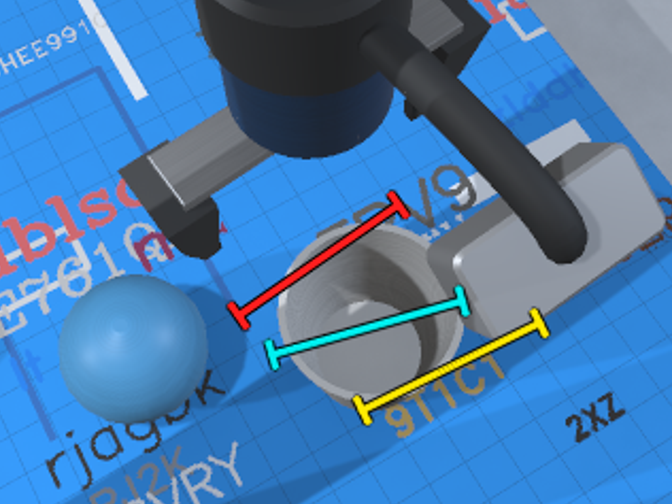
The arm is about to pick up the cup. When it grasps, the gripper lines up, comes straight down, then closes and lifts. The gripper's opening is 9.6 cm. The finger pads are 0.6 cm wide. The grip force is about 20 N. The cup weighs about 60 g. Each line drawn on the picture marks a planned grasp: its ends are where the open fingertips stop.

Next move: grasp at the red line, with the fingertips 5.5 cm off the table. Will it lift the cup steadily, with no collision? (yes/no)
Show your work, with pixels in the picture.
Open fingertips: [238, 315] and [398, 204]
Way in: clear.
The fingers overlap it by 1.5 cm from their tips.
They meet a corner or a slope.
That's too steep for friction to hold.
Answer: no
